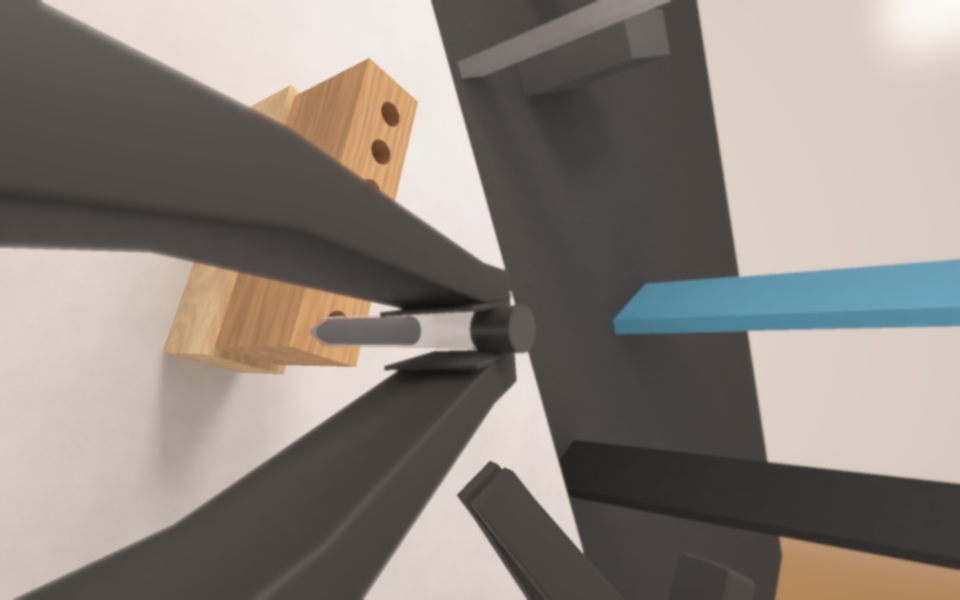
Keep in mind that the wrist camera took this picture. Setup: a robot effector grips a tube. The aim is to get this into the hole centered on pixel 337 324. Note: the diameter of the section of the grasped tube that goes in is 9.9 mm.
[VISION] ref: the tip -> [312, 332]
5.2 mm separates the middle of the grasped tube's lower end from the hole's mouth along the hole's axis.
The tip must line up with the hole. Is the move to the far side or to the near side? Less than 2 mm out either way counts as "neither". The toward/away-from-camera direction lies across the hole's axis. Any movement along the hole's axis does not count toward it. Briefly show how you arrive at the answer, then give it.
Tip at [312, 332], hole at [337, 324]
Gap along the axis ≈ 5.2 mm
Pushed straight in, it lands at [304, 332]
Its miss has a component of 33.8 px to the near side
Scale that way ≈ 2.37 px/mm
Offset = 33.8 / 2.37 = 14.3 mm
So: Far side

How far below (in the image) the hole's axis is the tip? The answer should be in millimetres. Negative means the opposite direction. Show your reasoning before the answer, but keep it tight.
Tip at [312, 332], hole at [337, 324]
Gap along the axis ≈ 5.2 mm
Pushed straight in, it lands at [304, 332]
Its miss has a component of 6.2 px toward the bottom of the picture
Scale that way ≈ 2.79 px/mm
Offset = 6.2 / 2.79 = 2.2 mm
So: 2.2

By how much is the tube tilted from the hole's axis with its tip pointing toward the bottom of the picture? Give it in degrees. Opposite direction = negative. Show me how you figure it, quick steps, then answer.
Tip at [312, 332]
50 mm back along its center line: [418, 330]
If it were straight, that would be at [417, 328]
The difference has a component of 2.4 px toward the bottom of the picture
At about 3.52 px/mm, that's 2.4 / 3.52 = 0.7 mm
Its back end leans asin(0.7 / 50) = 1° that way, so its tip points toward the top of the picture
So: -1
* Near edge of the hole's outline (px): [325, 325]
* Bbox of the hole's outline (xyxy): [325, 310, 349, 338]
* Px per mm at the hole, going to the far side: 2.2
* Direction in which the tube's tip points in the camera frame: [-0.79, 0.05, 0.61]
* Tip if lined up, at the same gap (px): [346, 324]
